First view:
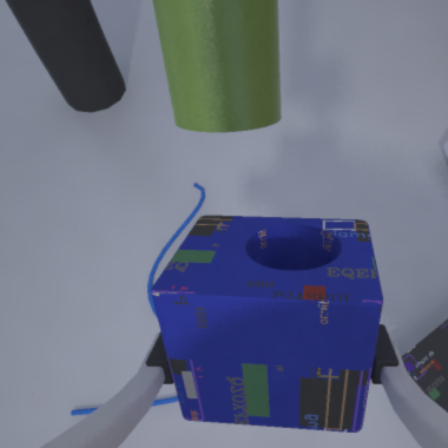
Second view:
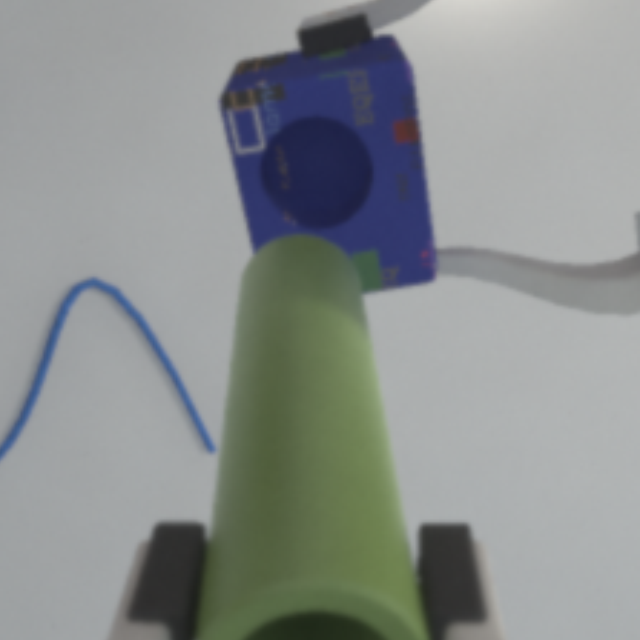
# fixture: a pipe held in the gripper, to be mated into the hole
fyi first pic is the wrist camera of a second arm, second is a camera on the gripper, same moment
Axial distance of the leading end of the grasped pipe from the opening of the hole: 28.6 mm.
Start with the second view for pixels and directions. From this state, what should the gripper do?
Shift the pipe 2.7 mm to the right and 16.2 mm nearer to the camera. Then slide it straight in.
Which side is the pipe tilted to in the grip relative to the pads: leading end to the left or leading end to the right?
Left
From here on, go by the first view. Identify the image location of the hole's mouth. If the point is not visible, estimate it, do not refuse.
(293, 245)
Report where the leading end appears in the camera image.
(228, 118)
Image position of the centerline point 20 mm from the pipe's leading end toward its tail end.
(217, 10)
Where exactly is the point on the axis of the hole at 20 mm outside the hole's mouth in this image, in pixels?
(293, 166)
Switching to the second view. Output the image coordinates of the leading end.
(300, 293)
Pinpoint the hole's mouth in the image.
(316, 174)
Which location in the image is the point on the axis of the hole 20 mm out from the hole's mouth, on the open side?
(316, 200)
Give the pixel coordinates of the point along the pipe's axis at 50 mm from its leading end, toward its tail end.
(304, 416)
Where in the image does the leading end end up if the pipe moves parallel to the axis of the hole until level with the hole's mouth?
(302, 246)
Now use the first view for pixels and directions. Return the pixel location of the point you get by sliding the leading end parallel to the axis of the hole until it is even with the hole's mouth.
(238, 232)
